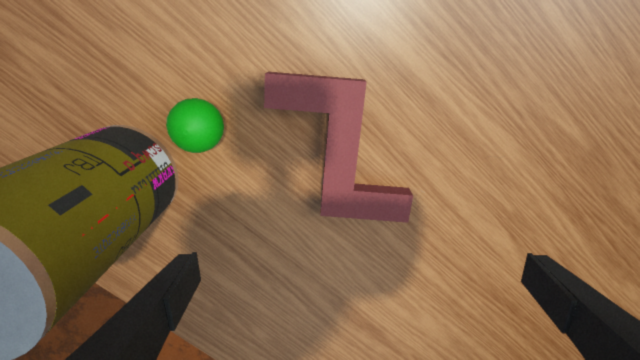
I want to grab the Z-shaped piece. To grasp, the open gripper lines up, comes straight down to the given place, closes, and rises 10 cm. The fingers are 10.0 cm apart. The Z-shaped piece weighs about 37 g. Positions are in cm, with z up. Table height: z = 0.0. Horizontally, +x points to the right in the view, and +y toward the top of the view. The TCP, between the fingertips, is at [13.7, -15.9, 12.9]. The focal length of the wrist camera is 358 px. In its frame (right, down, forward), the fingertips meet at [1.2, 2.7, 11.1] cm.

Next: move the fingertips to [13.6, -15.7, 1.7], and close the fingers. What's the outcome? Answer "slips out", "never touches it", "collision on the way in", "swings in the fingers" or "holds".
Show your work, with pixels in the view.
Open fingertips: [258, 153] and [425, 152]
Their height above the table: 1.7 cm
Way in: clear.
Between the pads: nothing. They close 0.4 cm short of it.
Answer: never touches it
